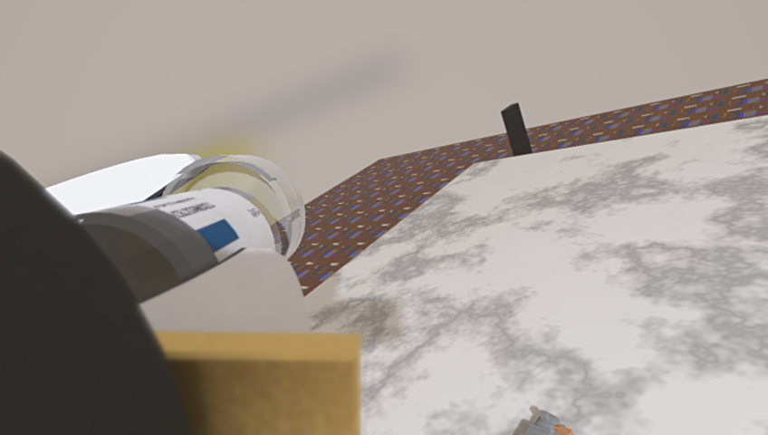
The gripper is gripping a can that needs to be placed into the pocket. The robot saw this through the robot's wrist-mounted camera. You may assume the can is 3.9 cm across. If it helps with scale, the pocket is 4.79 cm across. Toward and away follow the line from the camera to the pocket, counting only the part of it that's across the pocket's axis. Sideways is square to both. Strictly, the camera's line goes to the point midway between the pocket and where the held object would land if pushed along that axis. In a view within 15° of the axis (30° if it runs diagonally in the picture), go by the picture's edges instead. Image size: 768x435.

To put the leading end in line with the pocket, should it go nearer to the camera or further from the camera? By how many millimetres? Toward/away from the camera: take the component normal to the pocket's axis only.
6 mm further

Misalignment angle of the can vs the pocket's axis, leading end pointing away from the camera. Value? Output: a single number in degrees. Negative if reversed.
2

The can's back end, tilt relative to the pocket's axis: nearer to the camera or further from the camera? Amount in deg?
2 degrees nearer

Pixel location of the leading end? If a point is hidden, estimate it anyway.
(225,243)

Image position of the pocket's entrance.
(224,224)

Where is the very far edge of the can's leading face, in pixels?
(180,264)

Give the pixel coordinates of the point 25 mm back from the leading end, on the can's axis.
(193,261)

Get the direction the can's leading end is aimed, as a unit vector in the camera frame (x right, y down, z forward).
[0.01, -0.14, 0.99]

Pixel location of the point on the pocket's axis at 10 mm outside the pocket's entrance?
(213,229)

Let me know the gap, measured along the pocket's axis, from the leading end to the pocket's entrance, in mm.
20

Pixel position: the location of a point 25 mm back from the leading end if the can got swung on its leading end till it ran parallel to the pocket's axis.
(190,262)

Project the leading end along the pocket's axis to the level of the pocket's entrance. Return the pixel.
(246,232)
